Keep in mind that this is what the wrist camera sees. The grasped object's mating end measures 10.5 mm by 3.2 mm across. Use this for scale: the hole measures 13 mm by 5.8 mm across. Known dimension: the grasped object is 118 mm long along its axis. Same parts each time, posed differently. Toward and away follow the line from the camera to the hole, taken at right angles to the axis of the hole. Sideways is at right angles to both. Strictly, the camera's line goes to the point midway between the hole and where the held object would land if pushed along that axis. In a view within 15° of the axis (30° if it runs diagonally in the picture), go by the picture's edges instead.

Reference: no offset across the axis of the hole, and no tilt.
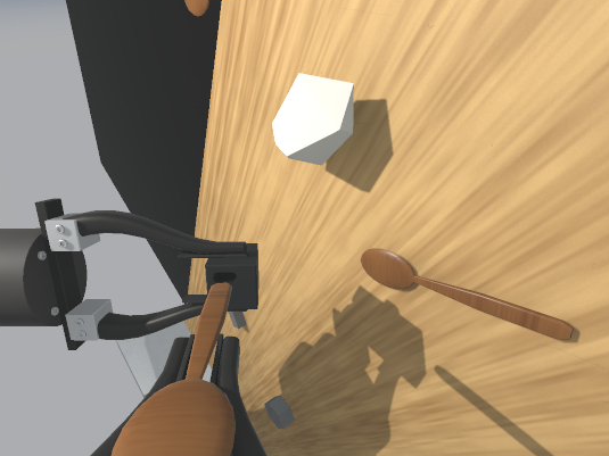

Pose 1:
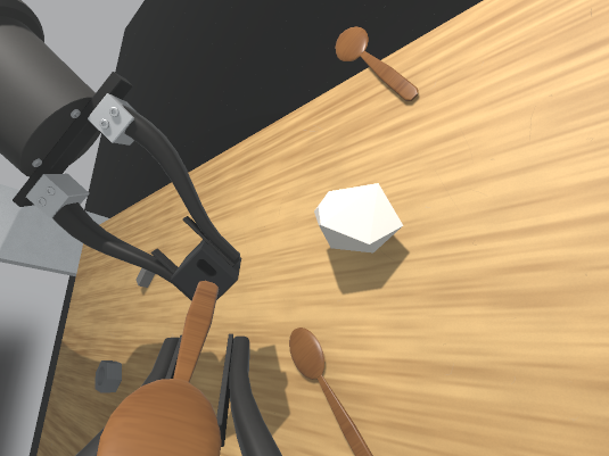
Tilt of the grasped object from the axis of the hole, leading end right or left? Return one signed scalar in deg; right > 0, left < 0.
-2

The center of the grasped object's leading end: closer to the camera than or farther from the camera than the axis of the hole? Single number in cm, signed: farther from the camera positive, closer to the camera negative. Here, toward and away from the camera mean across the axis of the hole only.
0.0

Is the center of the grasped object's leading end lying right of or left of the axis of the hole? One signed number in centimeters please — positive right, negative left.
0.4
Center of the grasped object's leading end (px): (209, 283)
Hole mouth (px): (206, 268)
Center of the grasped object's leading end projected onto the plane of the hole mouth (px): (213, 271)

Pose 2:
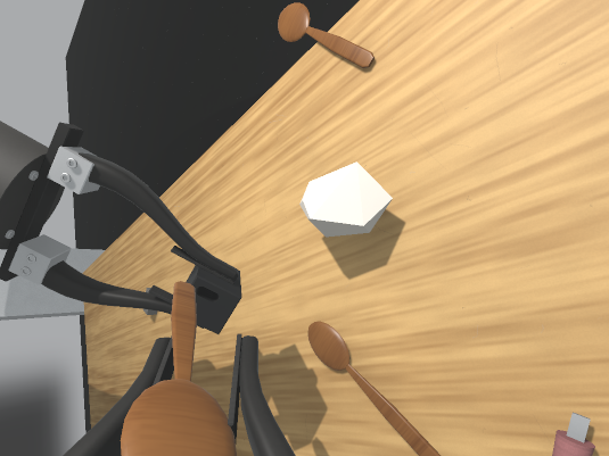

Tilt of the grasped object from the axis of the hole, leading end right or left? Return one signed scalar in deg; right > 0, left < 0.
-6

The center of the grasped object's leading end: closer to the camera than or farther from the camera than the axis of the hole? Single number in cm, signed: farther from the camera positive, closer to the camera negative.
-0.7

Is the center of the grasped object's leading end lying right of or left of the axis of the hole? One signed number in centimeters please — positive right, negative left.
-1.3
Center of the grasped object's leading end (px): (184, 284)
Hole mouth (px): (207, 294)
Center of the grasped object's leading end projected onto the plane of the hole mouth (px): (187, 277)

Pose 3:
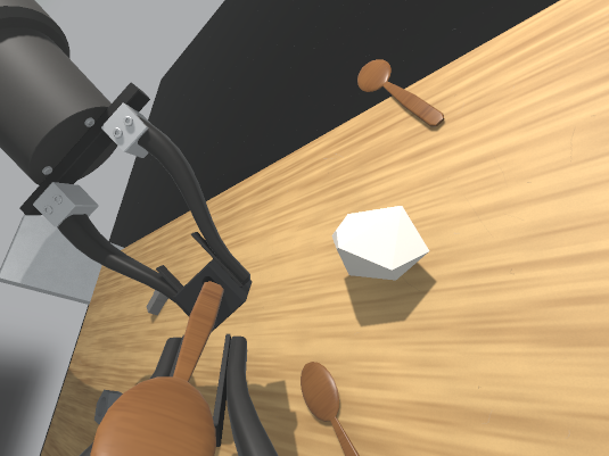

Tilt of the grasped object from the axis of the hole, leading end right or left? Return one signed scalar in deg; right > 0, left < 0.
-3

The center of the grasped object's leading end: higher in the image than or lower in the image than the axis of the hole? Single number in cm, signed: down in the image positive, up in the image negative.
-0.1

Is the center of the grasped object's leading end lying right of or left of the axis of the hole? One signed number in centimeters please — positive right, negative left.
0.1
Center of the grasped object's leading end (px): (214, 284)
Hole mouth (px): (212, 286)
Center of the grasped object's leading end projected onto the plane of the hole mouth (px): (215, 284)

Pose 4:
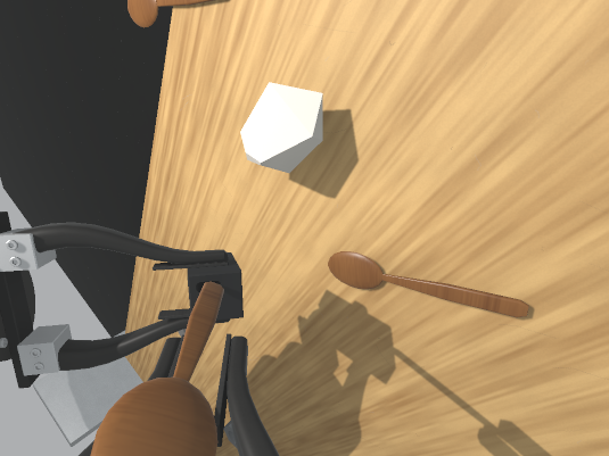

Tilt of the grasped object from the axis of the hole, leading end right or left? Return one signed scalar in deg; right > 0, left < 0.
13

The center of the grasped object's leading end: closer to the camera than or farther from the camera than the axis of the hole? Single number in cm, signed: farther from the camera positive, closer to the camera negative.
-0.1

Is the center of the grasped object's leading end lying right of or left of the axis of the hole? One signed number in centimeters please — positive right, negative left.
0.3
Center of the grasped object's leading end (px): (215, 284)
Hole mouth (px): (208, 286)
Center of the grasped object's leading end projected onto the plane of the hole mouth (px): (214, 284)

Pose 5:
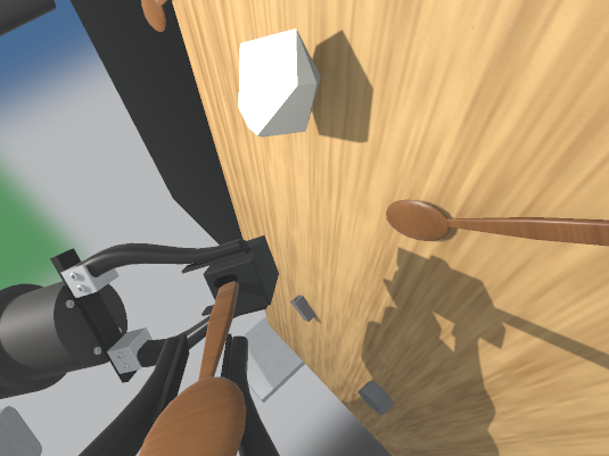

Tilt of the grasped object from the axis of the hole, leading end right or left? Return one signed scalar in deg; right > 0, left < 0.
-6

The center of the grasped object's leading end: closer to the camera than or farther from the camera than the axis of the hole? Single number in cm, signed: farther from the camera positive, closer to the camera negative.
0.0

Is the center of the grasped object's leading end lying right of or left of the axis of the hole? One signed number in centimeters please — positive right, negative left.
0.3
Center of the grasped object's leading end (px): (229, 284)
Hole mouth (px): (225, 281)
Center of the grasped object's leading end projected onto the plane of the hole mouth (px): (230, 284)

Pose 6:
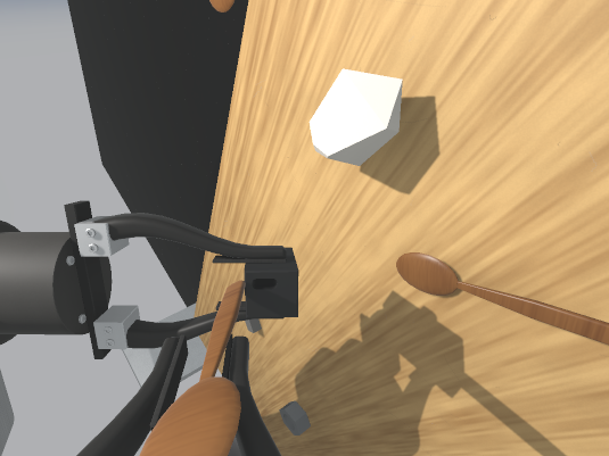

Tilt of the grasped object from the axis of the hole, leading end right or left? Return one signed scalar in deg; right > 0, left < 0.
3

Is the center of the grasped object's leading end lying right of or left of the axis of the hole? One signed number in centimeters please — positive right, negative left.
-1.4
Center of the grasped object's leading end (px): (236, 283)
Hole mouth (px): (264, 283)
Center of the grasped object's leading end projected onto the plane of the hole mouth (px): (236, 283)

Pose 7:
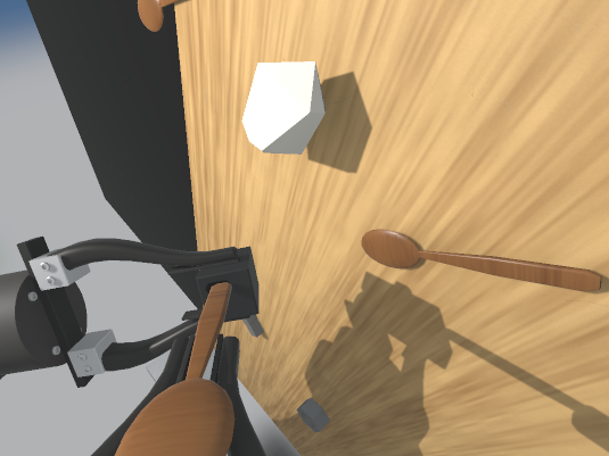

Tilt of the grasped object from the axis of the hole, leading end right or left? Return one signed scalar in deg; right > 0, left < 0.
0

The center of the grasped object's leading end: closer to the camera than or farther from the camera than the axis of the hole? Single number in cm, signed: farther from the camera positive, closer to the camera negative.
-0.2

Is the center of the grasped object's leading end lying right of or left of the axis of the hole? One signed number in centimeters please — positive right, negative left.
0.2
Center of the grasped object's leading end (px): (222, 284)
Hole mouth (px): (218, 286)
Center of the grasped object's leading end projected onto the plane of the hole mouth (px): (222, 284)
